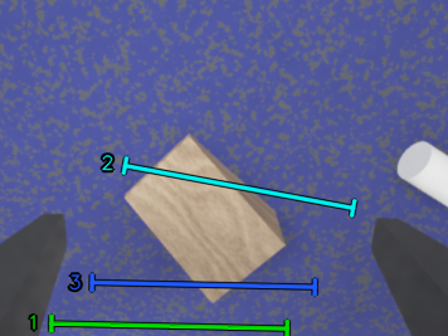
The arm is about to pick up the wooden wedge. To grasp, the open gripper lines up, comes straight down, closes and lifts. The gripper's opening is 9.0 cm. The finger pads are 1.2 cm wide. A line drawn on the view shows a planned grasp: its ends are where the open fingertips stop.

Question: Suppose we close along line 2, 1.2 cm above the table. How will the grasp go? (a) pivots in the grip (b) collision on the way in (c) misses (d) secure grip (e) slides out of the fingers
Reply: e
